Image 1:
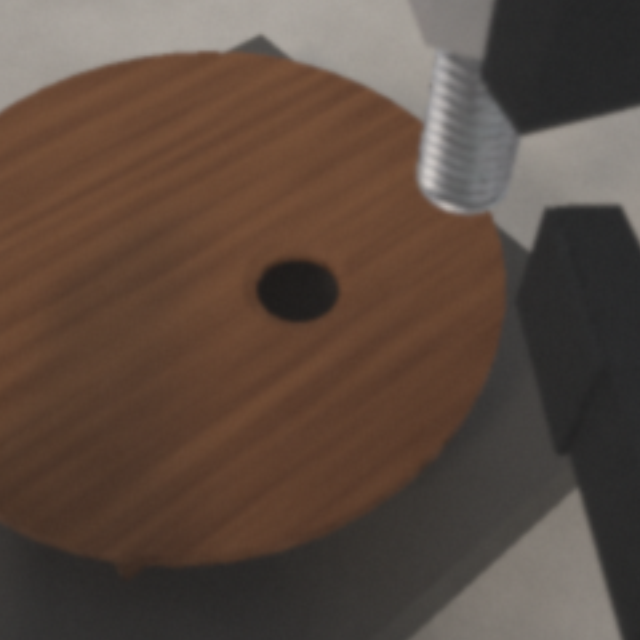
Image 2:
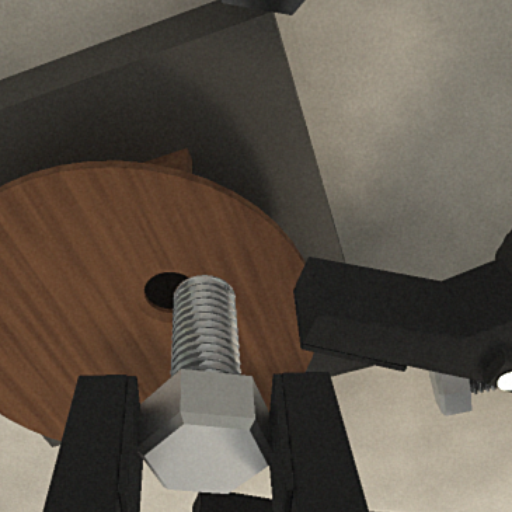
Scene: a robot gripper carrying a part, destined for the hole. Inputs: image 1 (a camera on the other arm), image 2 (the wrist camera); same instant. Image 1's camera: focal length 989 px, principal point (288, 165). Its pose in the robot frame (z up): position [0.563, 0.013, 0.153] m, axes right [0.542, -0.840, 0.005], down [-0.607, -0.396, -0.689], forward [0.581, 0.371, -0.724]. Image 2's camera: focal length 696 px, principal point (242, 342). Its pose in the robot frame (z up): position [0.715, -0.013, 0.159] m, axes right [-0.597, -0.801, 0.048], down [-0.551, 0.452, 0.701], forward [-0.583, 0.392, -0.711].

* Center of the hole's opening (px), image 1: (298, 282)
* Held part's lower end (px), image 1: (461, 181)
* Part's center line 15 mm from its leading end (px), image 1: (479, 95)
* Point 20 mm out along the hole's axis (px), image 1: (300, 189)
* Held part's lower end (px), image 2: (204, 298)
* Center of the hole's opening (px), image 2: (170, 296)
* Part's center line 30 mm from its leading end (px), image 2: (206, 422)
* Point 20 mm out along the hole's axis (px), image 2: (168, 359)
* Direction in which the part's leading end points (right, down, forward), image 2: [-0.05, -0.70, 0.71]
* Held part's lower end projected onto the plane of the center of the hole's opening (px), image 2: (203, 227)
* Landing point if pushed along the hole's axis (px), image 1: (441, 288)

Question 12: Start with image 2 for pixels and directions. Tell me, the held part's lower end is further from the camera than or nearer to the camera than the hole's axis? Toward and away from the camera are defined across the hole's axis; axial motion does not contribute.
Nearer

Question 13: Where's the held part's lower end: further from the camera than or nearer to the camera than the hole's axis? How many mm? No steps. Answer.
Nearer, 19.6 mm

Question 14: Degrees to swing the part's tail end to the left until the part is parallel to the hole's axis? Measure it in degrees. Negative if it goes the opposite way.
0
